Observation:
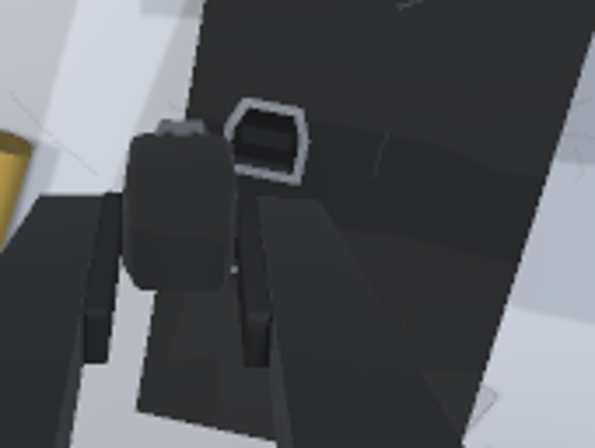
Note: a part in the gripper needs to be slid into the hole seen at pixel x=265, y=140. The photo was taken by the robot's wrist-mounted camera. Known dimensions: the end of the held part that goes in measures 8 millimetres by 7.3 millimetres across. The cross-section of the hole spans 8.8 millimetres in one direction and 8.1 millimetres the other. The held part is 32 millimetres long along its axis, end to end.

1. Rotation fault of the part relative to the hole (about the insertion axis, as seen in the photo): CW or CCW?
CCW
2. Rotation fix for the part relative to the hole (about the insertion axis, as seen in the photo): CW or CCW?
CW
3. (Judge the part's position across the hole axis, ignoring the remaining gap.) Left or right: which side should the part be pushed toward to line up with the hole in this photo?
right
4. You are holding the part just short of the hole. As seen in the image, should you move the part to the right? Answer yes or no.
Yes
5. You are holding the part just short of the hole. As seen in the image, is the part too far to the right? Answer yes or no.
No
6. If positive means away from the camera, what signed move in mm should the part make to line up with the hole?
-4.2 mm
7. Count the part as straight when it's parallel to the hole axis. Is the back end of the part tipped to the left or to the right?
right
